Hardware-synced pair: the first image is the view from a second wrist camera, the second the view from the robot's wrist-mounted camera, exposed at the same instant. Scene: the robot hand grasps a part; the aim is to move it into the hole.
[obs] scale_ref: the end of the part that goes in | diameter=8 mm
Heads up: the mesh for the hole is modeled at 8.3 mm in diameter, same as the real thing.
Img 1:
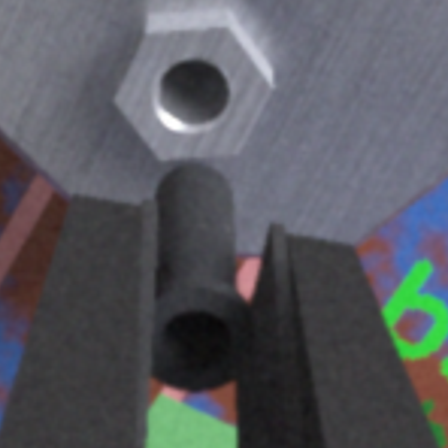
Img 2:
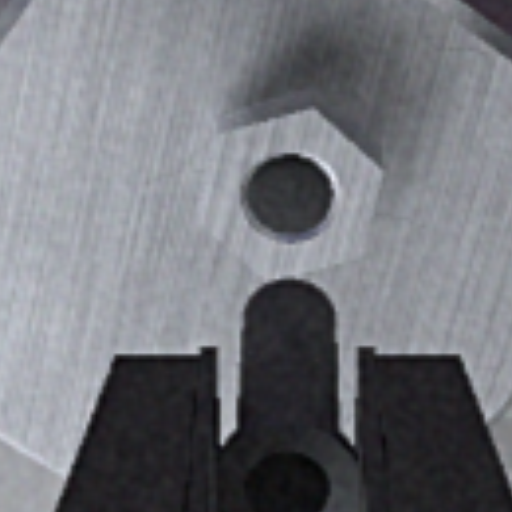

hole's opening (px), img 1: [193, 94]
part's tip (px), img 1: [194, 199]
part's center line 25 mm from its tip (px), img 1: [195, 326]
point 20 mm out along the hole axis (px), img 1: [193, 170]
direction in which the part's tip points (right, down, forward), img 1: [-0.01, -0.46, 0.89]
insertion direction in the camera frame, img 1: [0.00, -0.46, 0.89]
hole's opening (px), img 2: [290, 197]
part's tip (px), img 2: [289, 321]
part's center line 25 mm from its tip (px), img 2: [287, 471]
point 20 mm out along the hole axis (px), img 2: [289, 286]
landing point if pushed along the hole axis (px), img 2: [289, 197]
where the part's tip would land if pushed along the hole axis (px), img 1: [193, 94]
